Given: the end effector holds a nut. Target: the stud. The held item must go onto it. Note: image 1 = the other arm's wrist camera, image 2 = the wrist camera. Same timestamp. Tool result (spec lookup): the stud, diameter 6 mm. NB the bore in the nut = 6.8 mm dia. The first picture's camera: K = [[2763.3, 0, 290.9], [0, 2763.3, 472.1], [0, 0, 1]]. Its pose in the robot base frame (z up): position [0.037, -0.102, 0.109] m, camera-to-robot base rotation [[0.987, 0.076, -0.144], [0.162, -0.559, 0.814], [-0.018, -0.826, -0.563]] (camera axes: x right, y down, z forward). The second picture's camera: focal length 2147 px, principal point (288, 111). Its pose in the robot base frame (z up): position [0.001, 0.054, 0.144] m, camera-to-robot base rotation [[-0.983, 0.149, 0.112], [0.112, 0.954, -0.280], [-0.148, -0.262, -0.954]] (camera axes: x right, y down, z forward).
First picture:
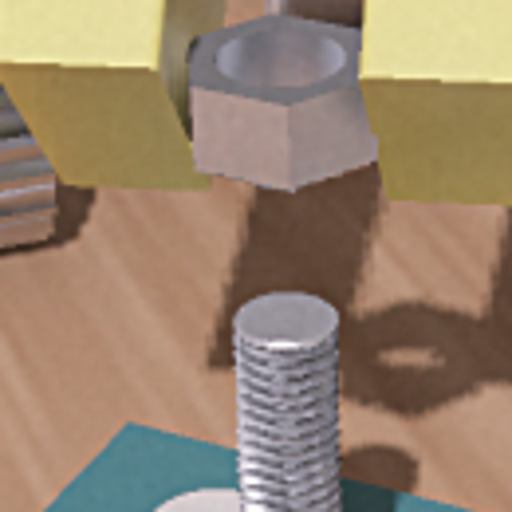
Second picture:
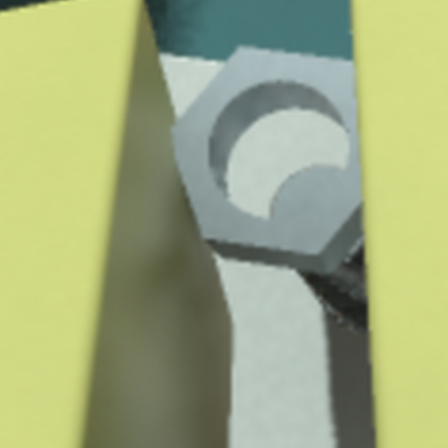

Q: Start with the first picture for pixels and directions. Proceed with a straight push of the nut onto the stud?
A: Yes. It's lined up and straight, so guide it straight on.
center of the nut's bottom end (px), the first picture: (282, 145)
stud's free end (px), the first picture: (286, 317)
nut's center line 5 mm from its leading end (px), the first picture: (280, 59)
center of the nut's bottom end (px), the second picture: (293, 174)
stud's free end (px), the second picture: (320, 215)
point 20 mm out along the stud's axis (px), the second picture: (262, 120)
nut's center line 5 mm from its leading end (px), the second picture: (278, 149)
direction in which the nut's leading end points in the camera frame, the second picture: [0.15, 0.27, 0.95]
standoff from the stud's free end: 10.6 mm
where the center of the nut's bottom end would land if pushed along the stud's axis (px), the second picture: (321, 219)
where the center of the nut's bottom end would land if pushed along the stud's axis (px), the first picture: (286, 315)

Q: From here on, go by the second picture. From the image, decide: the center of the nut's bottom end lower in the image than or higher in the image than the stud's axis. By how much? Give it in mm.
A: 0.3 mm lower
